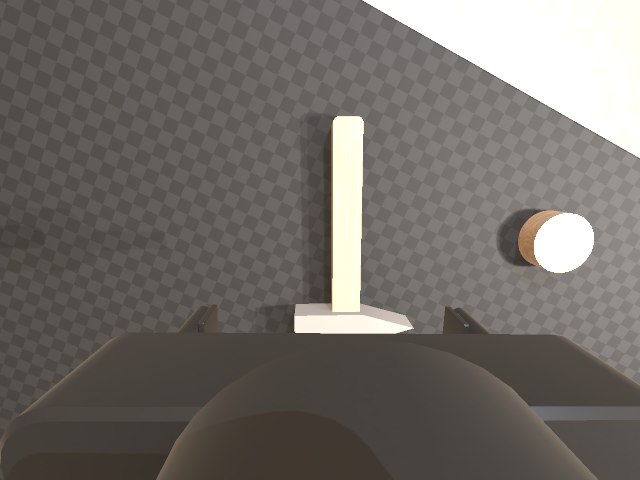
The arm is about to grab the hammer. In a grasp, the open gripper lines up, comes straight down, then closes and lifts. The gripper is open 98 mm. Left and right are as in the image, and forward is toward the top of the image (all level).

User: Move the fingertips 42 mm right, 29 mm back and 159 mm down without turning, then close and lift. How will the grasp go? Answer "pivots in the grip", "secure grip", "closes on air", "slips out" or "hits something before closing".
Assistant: pivots in the grip

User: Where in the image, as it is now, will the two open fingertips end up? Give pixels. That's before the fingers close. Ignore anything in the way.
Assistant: [312, 272] and [418, 274]

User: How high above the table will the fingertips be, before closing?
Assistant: 8 mm
